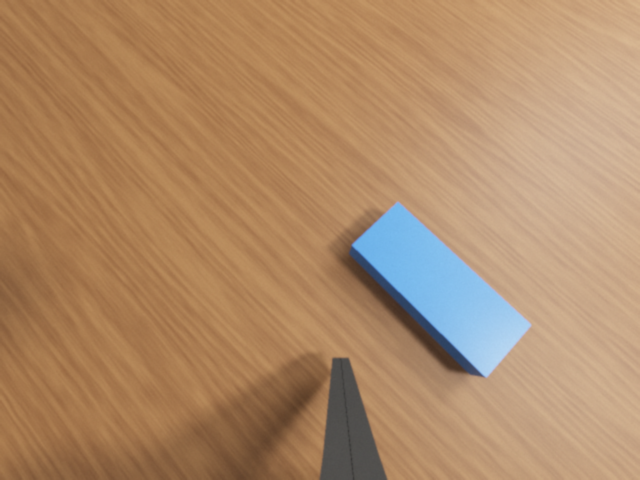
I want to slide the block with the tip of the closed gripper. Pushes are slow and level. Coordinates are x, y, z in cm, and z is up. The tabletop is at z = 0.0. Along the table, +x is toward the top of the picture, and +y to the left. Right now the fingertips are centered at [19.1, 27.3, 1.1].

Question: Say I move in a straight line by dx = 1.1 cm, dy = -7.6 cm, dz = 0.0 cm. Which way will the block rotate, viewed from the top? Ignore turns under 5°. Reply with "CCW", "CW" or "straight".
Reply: CCW

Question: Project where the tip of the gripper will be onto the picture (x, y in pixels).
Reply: [527, 337]

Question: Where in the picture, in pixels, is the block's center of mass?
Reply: [433, 286]

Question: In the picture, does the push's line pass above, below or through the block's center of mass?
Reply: Below it
